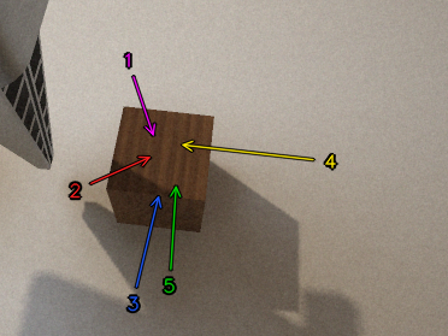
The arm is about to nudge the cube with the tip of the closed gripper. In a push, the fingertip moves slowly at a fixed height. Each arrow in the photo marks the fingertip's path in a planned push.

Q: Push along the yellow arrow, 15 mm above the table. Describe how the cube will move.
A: It slides, and turns counterclockwise by about 20° (seen from above).
